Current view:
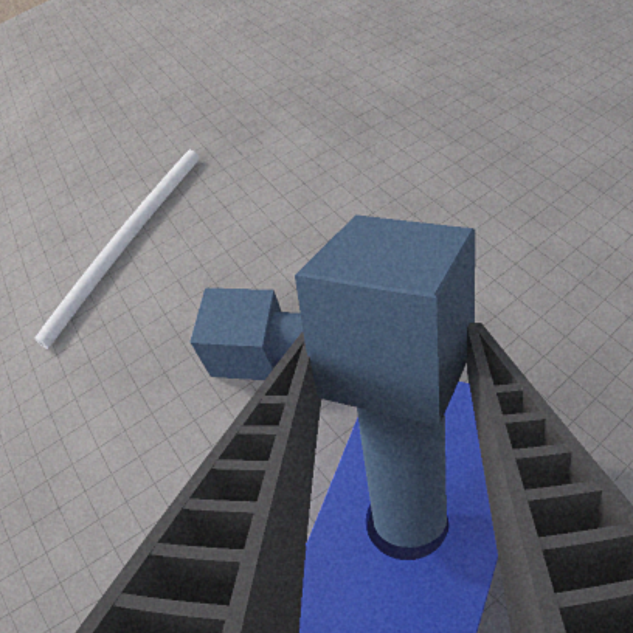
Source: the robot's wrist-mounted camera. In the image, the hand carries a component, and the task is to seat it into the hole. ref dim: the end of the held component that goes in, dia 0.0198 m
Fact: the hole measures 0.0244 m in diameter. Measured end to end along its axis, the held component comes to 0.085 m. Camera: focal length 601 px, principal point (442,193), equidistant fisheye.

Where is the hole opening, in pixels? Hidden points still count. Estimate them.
(407,521)
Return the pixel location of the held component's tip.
(410,521)
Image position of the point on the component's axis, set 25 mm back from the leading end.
(405,463)
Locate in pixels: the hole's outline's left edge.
(365,519)
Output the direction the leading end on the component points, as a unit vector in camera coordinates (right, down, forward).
[0.02, 0.92, 0.38]
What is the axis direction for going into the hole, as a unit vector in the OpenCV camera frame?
[-0.01, 0.72, 0.69]
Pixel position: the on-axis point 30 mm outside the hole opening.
(401,490)
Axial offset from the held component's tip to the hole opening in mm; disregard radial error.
10 mm
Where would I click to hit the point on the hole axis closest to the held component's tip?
(405,511)
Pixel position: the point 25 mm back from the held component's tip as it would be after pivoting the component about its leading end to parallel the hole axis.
(406,495)
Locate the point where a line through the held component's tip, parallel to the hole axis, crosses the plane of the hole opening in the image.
(411,530)
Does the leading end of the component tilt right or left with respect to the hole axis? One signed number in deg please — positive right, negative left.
1
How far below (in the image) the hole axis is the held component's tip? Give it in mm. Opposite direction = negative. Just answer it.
3
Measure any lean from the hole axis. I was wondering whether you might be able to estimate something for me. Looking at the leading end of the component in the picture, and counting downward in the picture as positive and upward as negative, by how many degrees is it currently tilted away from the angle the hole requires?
+21°
